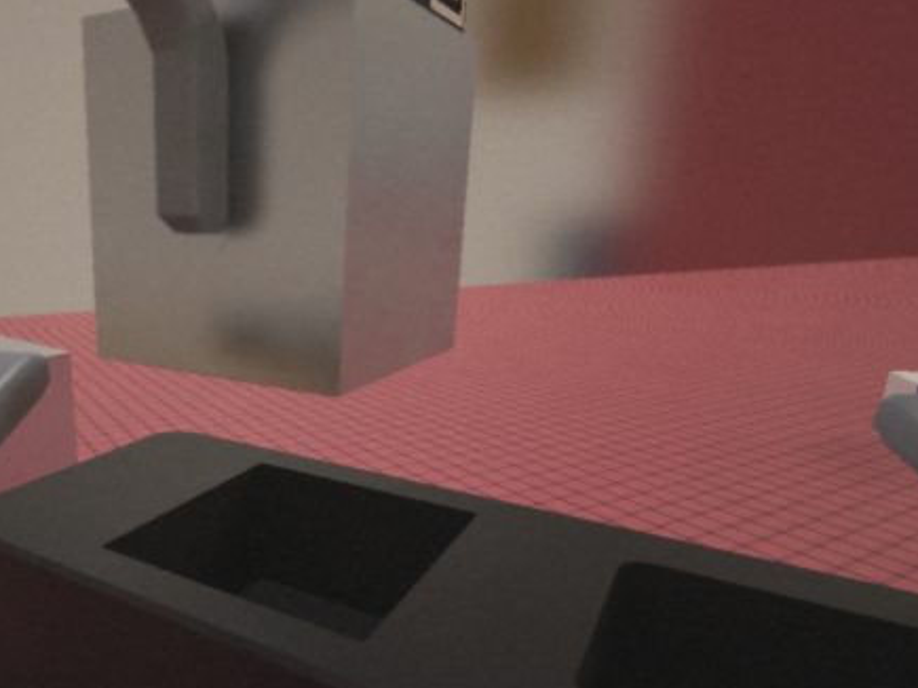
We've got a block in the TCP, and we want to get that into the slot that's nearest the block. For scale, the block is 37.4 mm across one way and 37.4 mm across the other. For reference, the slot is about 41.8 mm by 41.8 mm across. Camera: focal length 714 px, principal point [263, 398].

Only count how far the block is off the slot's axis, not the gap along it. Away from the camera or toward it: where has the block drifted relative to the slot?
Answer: Away from it
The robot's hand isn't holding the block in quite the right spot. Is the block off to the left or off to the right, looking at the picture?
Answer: It's off to the left.
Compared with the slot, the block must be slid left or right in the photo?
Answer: Right
